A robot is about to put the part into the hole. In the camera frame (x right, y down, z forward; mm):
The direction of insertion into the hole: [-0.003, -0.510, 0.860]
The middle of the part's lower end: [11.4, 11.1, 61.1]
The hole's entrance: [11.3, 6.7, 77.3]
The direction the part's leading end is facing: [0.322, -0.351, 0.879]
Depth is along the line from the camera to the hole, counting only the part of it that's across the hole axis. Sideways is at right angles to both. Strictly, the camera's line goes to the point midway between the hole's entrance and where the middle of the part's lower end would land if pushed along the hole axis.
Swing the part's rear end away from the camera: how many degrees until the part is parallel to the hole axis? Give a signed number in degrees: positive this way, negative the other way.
+14
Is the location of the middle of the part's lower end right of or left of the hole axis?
Right
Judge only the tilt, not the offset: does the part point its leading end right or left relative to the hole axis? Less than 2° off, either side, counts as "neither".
Right
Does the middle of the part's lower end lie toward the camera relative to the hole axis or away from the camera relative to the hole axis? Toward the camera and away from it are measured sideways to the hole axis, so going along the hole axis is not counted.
Toward
